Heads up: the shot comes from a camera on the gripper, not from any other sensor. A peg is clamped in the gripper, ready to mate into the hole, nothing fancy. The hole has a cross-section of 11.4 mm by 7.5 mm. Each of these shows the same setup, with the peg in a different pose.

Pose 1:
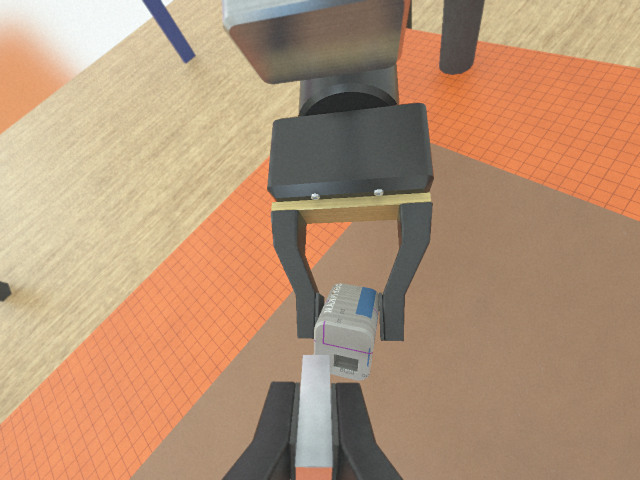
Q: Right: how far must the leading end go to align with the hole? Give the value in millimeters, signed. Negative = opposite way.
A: +12.8

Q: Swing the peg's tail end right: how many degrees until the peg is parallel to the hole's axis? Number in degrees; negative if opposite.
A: -15

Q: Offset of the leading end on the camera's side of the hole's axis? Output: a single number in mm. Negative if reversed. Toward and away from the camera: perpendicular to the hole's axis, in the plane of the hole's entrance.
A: +8.0

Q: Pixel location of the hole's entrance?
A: [345, 363]

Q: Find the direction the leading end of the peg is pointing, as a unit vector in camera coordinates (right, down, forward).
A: [0.00, -0.43, 0.90]

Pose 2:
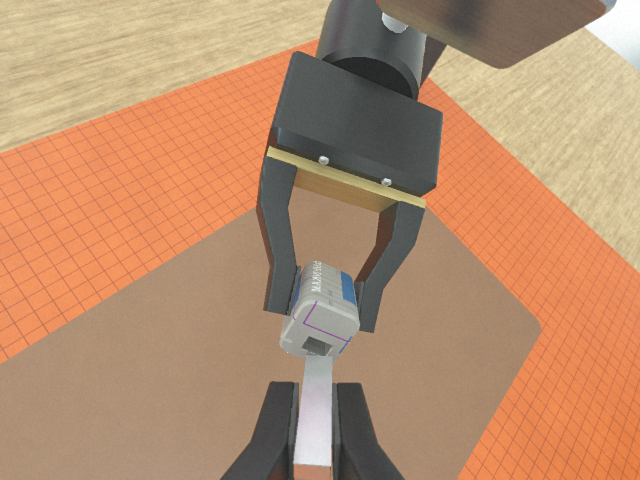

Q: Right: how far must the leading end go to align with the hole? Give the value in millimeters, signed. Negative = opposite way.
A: -1.1

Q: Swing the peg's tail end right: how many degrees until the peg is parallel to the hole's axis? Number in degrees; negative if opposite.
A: +2

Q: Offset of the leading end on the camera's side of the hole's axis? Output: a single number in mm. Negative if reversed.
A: -4.0

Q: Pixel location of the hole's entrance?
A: [317, 347]

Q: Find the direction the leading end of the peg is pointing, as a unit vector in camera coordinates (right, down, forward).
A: [0.05, -0.41, 0.91]

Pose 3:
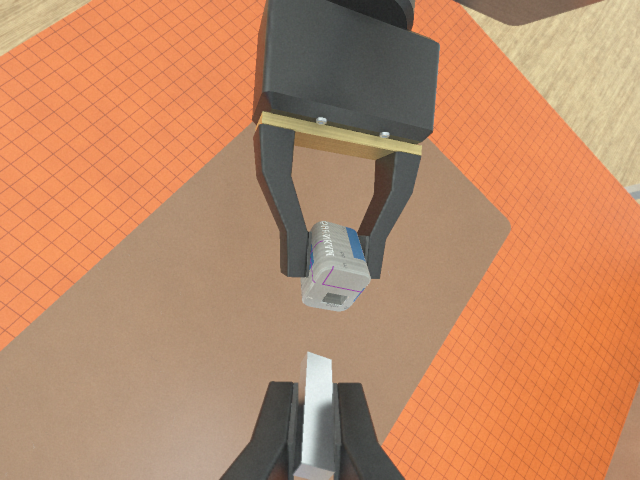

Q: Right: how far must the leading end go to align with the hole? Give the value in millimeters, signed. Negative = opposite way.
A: +12.4

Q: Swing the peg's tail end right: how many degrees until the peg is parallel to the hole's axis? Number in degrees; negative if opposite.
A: +5

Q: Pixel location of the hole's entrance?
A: [334, 299]

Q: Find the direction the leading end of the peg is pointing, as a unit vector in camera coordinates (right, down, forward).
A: [0.00, -0.43, 0.90]

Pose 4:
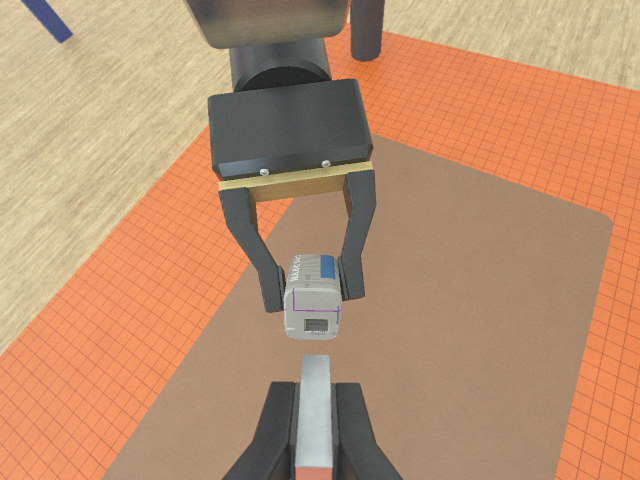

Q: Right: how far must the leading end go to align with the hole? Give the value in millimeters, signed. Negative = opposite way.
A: 0.0

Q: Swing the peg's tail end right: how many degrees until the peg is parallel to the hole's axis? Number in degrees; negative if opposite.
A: 0

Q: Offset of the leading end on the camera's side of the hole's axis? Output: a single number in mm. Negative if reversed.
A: 0.0

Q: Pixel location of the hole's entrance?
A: [316, 325]

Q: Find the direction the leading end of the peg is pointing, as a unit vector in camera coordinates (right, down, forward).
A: [0.00, -0.43, 0.90]

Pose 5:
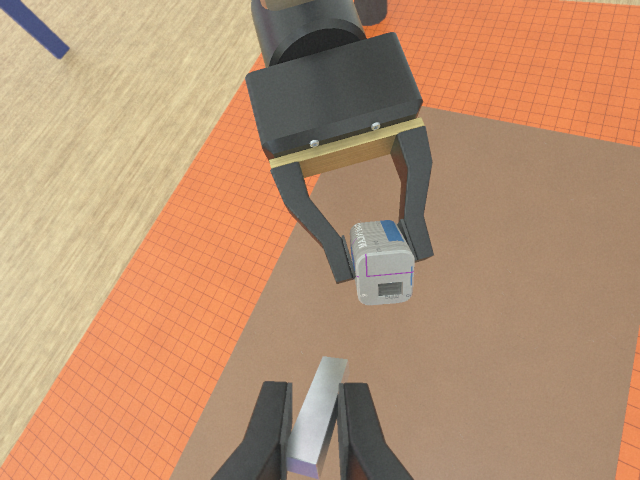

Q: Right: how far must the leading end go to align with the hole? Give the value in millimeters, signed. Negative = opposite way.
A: +30.0

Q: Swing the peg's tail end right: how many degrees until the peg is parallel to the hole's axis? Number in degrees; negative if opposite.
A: +16

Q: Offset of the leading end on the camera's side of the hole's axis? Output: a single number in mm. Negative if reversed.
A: -9.4

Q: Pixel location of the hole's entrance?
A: [390, 289]

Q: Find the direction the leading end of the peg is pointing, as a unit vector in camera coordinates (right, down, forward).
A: [0.31, -0.37, 0.88]

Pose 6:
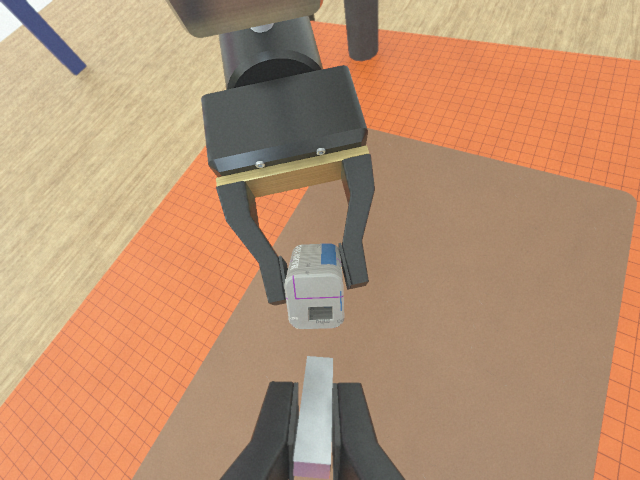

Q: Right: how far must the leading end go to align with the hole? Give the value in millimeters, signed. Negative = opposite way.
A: -0.3

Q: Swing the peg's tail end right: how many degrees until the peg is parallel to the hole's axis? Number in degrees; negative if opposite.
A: +2

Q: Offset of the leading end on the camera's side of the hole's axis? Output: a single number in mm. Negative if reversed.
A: -9.2

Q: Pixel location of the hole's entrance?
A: [320, 313]

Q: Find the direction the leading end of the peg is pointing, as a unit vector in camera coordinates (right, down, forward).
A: [0.06, -0.36, 0.93]
